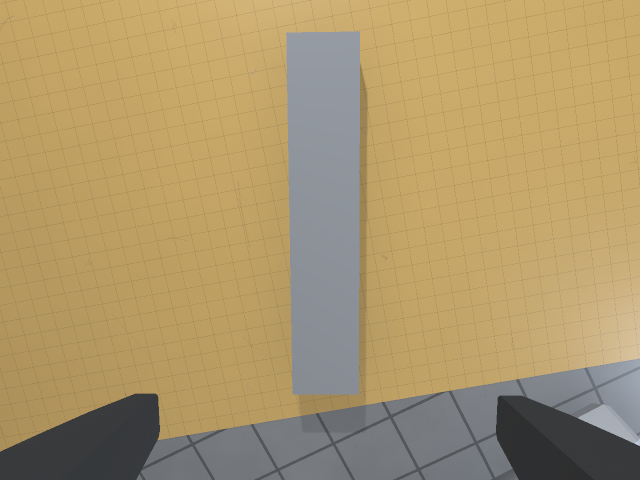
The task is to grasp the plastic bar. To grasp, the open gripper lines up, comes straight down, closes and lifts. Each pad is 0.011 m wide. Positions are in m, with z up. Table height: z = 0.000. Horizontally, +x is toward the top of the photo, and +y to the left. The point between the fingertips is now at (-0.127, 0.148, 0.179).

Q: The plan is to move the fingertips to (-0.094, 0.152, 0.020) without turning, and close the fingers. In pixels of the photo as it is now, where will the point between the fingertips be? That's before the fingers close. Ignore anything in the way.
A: (320, 222)

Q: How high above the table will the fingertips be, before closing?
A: 0.020 m

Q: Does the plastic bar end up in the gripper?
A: Yes.

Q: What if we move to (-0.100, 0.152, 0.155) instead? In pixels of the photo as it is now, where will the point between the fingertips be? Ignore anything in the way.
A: (314, 284)

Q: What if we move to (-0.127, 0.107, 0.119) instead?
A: (433, 333)
